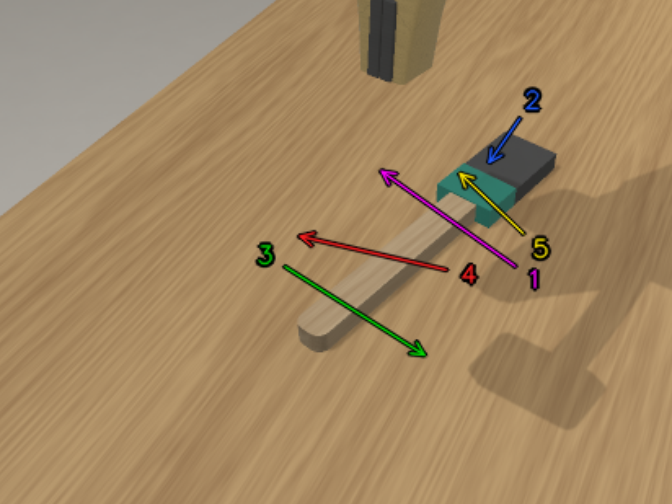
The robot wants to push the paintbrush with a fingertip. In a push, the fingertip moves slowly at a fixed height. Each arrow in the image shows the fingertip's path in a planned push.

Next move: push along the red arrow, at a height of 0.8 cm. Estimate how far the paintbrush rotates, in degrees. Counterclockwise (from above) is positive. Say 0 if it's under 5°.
-34
